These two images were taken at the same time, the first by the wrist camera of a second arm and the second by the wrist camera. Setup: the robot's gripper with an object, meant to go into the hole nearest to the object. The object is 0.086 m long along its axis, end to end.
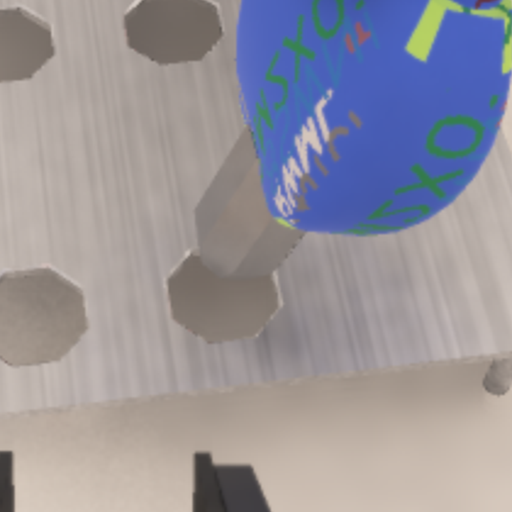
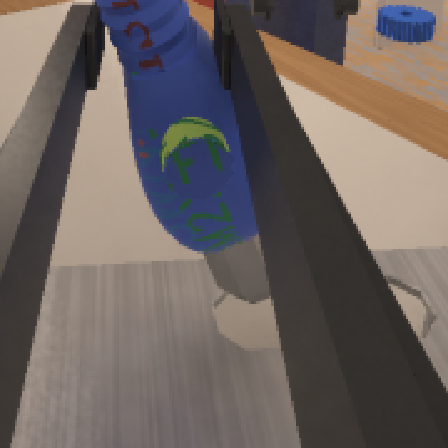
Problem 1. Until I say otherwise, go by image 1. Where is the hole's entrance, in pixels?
(223, 291)

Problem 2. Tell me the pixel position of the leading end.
(226, 255)

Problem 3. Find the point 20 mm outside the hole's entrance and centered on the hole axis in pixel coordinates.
(229, 225)

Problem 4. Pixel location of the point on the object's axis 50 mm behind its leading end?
(379, 32)

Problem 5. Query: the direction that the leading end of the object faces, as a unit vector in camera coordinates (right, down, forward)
[-0.34, 0.51, 0.79]

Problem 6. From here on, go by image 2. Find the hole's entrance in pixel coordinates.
(254, 313)

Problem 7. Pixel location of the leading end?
(256, 283)

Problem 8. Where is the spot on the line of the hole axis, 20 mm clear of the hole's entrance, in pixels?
(259, 240)

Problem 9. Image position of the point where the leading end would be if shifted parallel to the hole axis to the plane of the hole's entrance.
(254, 317)

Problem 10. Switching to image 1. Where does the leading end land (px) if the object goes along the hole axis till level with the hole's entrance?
(223, 285)

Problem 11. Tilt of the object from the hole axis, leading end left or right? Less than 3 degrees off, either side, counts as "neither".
Left

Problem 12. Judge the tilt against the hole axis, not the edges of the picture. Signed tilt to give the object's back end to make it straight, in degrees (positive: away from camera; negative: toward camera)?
-8°

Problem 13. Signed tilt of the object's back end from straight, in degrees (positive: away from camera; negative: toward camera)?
+8°

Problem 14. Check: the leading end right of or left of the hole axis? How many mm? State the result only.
0.0 mm
